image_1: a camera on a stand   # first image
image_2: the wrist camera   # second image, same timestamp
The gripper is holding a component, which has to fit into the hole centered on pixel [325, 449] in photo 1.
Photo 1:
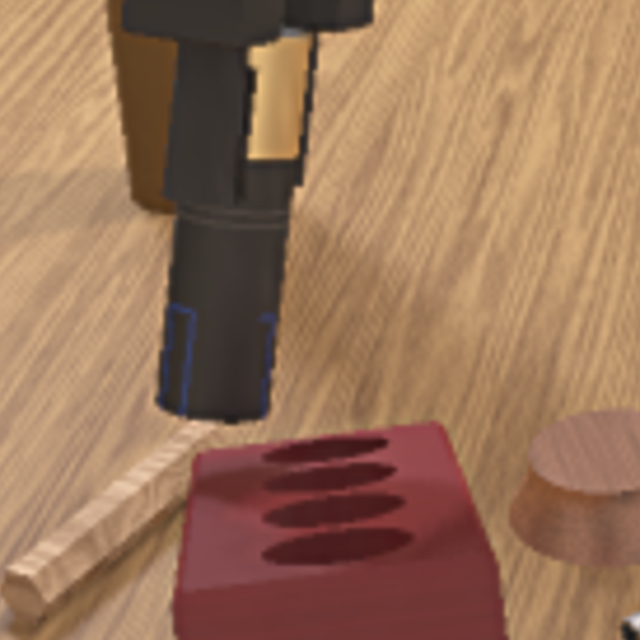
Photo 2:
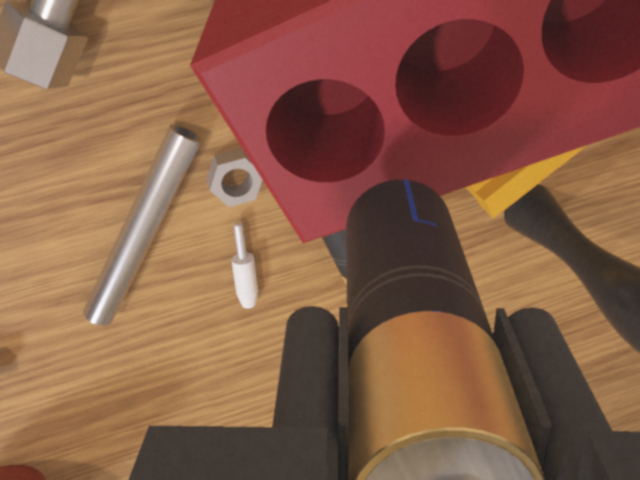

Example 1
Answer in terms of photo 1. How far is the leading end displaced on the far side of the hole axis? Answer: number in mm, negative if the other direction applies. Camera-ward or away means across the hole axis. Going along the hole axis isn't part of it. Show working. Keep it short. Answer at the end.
Photo 1: leading end at [211, 409], hole at [325, 449]
Photo 2: leading end at [398, 227], hole at [325, 133]
Let g be the gap along the axis, d the offset away from photo 1's camera, and s the offset to the right in photo 1
s ≈ -19.8 mm
In photo 1 it looks 9.7 mm out along the axis: 0.98 g + 0.18 d = 9.7
In photo 2 it looks 15.2 mm across the axis (right is positive): -0.89 d - 0.46 s = 15.2
Solving: g = 11.2 mm, d = -6.8 mm
So: -6.8

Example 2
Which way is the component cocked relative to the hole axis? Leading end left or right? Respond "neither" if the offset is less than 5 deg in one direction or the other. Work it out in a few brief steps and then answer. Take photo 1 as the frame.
Leading end at [211, 409]
30 mm back along its center line: [229, 246]
If it were straight, that would be at [192, 244]
The difference has a component of 37.1 px right
At about 5.52 px/mm, that's 37.1 / 5.52 = 6.7 mm
Its back end leans asin(6.7 / 30) = 13° that way, so its leading end points left
So: Left

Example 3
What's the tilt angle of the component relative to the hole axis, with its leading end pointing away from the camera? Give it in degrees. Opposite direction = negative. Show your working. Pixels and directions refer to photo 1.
If it were straight, the component would be seen about 81° from end-on
It's seen about 75° from end-on
Its back end leans 81 - 75 = 6° towards the camera, so its leading end points away from the camera
So: +6
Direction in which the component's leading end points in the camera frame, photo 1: [-0.11, 0.99, 0.06]
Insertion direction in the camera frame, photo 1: [0.12, 0.99, -0.03]
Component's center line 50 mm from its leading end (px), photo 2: [426, 386]
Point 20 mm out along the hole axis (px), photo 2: [323, 193]
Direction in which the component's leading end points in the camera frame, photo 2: [0.03, -0.44, 0.90]
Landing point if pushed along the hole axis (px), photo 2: [394, 194]
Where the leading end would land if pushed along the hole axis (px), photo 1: [219, 470]

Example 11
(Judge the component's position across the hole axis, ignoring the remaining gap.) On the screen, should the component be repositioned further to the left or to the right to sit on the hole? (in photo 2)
It should be repositioned further to the left.

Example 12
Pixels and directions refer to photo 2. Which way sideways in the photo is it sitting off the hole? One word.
right

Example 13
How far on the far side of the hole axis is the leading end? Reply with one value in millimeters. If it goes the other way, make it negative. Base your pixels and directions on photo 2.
+15.8
